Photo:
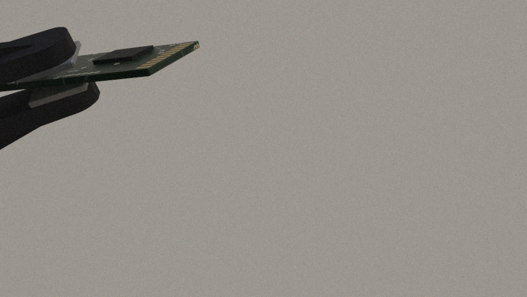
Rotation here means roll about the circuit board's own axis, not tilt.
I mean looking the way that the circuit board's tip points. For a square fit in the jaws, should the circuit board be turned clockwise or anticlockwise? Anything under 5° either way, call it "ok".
Clockwise

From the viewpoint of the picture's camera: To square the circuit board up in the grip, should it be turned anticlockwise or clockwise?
Anticlockwise

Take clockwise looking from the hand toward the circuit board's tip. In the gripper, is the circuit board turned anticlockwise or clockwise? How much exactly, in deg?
Anticlockwise, 16.6°

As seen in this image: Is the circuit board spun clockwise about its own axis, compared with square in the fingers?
Yes
